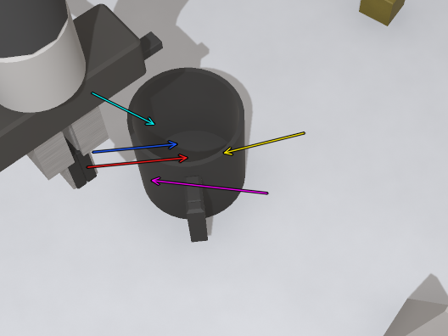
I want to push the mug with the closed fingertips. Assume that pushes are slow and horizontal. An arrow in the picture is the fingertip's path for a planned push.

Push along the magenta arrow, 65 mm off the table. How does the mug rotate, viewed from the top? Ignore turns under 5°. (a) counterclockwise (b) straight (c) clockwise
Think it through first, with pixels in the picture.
The push goes from (267, 193) to (152, 180).
In the picture, it goes mostly left.
The center of mass is at (191, 157). Projected to the push's height, it's at (188, 134).
The push's line passes below the center of mass.
Pushing left, below the center of mass, turns it clockwise.
Answer: c
